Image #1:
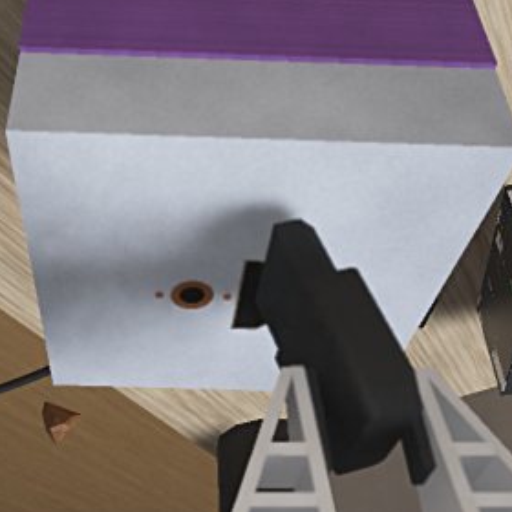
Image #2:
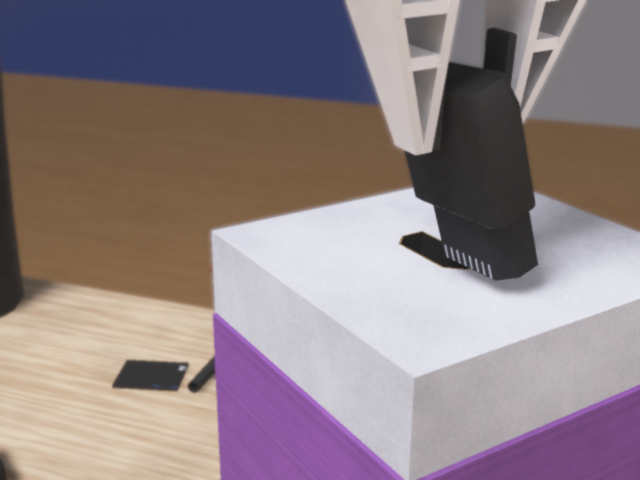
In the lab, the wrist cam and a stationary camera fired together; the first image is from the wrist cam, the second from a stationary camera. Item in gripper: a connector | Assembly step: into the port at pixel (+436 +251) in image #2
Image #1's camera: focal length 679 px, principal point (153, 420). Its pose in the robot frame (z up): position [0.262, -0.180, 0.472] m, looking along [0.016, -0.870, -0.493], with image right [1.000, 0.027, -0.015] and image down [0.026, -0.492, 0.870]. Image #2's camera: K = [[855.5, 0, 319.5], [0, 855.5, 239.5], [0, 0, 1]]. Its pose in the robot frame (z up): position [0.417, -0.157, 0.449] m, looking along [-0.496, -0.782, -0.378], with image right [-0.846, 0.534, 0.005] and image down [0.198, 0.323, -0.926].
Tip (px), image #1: (284, 259)
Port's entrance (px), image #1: (259, 297)
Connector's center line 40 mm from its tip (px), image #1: (365, 421)
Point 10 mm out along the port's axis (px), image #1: (262, 331)
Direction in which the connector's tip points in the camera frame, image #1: [-0.29, -0.85, 0.45]
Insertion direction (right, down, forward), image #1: [0.02, -0.87, 0.49]
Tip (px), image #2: (484, 258)
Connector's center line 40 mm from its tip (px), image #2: (451, 96)
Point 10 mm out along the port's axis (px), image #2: (439, 212)
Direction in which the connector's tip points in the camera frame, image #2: [0.26, 0.83, 0.49]
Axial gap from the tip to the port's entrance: 5.1 mm
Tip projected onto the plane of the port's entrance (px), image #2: (483, 279)
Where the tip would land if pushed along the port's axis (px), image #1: (282, 241)

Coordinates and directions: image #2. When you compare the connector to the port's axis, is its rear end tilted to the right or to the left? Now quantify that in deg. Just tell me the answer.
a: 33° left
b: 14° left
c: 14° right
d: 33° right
b

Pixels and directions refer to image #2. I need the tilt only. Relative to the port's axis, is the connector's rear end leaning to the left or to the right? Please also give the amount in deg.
Left, 14°

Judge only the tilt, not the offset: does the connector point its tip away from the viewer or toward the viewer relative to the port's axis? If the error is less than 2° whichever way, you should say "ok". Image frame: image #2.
Away

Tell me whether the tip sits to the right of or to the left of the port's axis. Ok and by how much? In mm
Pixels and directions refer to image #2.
Right, 11.2 mm

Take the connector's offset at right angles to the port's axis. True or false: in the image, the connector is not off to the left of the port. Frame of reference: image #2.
True

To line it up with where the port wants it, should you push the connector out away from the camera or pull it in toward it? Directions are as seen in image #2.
Push out
